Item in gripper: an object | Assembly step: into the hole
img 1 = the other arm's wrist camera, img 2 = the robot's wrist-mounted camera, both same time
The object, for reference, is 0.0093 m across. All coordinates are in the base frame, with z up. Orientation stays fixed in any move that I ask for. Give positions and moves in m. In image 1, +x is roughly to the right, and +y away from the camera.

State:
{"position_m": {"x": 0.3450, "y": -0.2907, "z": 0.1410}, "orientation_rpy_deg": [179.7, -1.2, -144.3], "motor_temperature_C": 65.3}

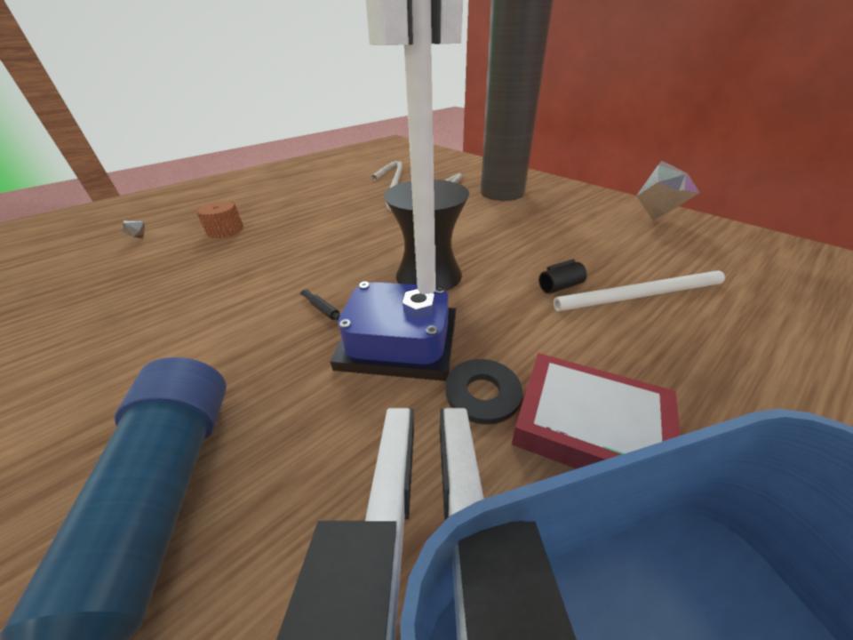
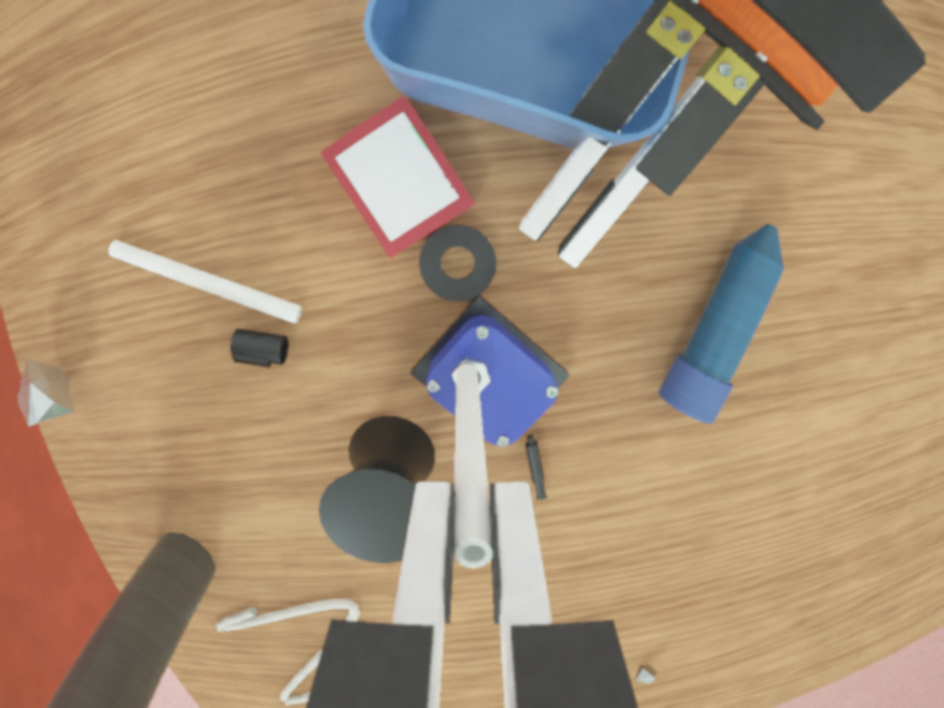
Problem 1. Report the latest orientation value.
[179.7, -1.2, -144.3]
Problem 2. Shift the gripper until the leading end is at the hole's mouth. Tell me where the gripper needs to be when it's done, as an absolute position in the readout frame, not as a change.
{"x": 0.3403, "y": -0.2877, "z": 0.1330}
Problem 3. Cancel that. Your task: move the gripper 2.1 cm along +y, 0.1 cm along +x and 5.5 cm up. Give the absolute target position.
{"x": 0.3460, "y": -0.2697, "z": 0.1960}
